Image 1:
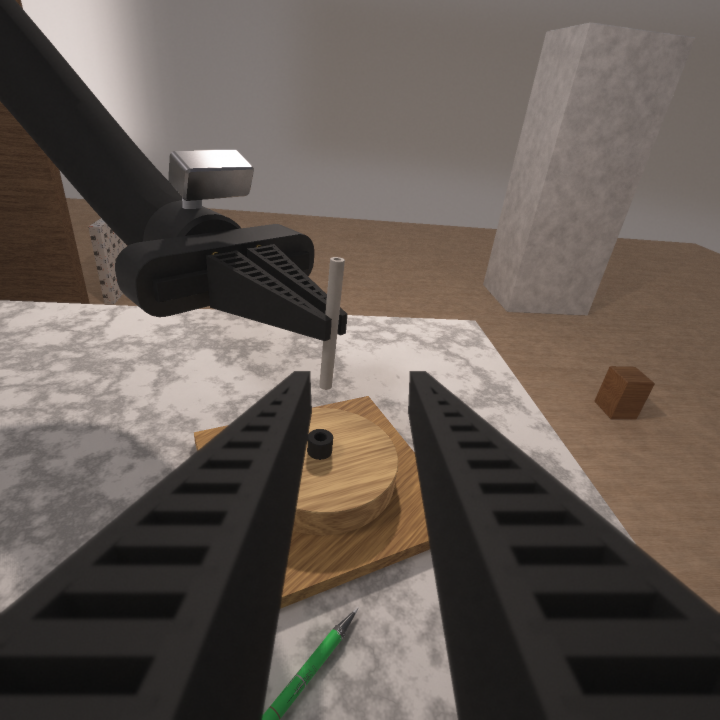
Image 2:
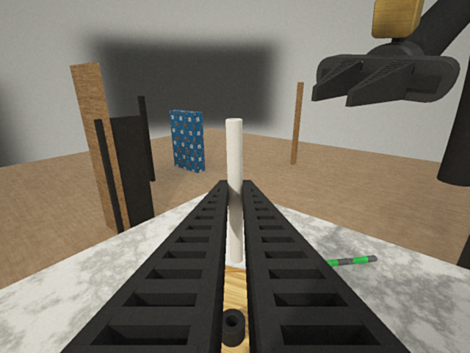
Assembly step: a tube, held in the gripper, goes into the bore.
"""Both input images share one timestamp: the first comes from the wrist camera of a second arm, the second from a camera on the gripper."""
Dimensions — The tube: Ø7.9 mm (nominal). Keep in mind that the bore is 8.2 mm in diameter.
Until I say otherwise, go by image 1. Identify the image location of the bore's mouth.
(320, 436)
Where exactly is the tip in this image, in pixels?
(325, 386)
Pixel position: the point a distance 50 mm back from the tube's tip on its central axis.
(332, 314)
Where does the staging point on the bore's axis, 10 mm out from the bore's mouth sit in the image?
(321, 425)
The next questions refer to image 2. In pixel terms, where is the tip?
(236, 258)
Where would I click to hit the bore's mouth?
(232, 320)
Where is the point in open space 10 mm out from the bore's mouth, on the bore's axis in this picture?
(232, 308)
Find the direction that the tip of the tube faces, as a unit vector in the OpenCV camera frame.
[0.02, 0.94, 0.35]
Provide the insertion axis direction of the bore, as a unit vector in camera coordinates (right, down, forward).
[0.00, 0.93, 0.36]
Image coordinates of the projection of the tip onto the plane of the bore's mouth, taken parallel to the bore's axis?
(236, 313)
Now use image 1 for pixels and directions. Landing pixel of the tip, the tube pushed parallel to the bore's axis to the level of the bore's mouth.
(321, 441)
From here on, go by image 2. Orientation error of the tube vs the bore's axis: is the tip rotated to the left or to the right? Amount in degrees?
right, 1°
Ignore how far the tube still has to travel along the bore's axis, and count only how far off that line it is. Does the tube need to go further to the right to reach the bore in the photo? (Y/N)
N
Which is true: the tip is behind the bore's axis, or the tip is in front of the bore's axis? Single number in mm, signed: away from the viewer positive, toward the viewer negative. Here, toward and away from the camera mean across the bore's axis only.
4.5
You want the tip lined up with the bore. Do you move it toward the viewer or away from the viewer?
toward
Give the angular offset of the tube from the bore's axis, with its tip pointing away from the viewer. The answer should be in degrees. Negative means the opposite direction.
-1
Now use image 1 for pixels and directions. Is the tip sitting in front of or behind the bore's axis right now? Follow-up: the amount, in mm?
in front, 5.3 mm
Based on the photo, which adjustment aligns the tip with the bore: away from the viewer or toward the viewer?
away
